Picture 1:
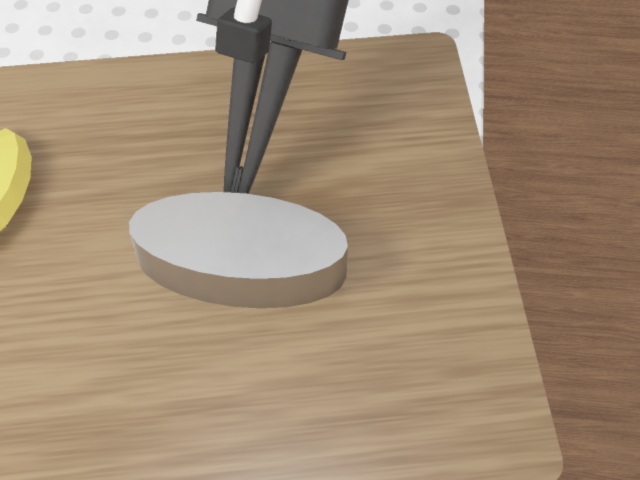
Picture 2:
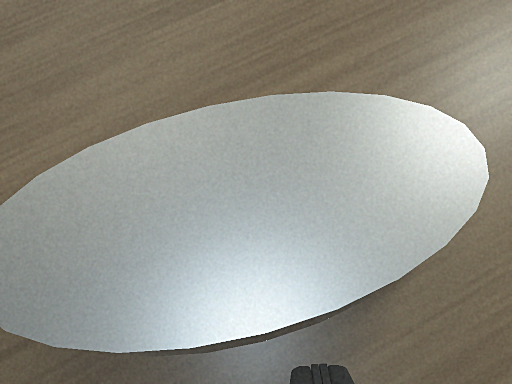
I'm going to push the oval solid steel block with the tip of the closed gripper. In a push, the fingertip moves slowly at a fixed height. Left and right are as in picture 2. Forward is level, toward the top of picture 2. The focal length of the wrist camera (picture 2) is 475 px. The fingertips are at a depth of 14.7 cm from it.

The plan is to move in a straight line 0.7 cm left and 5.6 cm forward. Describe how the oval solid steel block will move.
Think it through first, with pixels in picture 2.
The push goes from [318, 375] to [289, 205].
In picture 2, it goes mostly up.
The center of mass is at [238, 228]. Projected to the push's height, it's at [239, 232].
The push's line passes right of the center of mass.
Pushing up, right of the center of mass, turns it counterclockwise.
Answer: It slides, and turns counterclockwise by about 25° (seen from above).
